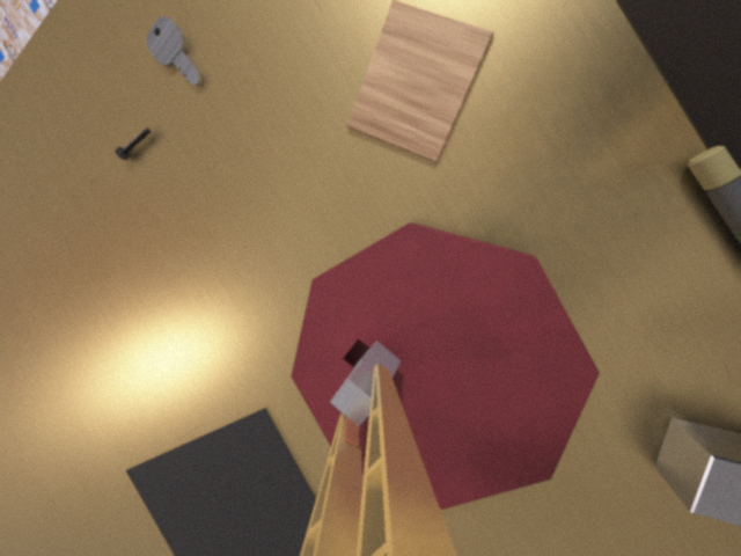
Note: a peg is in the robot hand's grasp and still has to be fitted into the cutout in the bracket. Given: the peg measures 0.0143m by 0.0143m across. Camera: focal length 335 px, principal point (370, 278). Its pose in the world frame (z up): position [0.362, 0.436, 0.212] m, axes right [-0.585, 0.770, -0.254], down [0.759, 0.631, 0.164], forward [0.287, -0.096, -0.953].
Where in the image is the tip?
(379, 360)

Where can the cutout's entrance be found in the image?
(361, 359)

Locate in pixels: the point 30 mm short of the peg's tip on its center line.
(356, 398)

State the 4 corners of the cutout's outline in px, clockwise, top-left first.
(358, 339), (381, 358), (364, 378), (341, 359)

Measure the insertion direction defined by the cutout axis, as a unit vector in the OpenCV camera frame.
[0.25, -0.16, 0.95]

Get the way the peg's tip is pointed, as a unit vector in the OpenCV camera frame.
[0.32, -0.26, 0.91]

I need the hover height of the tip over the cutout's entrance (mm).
7.2 mm

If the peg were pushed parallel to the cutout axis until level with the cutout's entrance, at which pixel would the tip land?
(383, 354)

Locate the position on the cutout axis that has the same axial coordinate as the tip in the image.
(357, 365)

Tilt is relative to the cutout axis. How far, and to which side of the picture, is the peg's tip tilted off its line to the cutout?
4° to the right

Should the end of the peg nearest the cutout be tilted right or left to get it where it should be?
left

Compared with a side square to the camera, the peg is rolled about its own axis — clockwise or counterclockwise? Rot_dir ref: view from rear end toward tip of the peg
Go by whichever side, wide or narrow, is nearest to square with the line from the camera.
clockwise

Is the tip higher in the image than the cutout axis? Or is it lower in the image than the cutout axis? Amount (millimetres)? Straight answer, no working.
higher, 3.6 mm

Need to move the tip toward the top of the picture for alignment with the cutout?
no

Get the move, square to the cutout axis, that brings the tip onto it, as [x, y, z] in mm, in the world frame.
[9.6, -6.7, 0.0]

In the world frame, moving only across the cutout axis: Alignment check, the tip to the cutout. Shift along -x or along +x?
+x

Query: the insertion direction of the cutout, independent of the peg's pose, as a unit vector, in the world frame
[0.00, 0.00, -1.00]

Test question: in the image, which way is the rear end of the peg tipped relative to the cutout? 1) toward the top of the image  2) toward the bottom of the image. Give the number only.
2

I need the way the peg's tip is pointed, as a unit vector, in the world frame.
[-0.13, 0.00, -0.99]

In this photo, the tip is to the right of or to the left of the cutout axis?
right

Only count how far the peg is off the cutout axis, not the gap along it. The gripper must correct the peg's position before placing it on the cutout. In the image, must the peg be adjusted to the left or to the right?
To the left
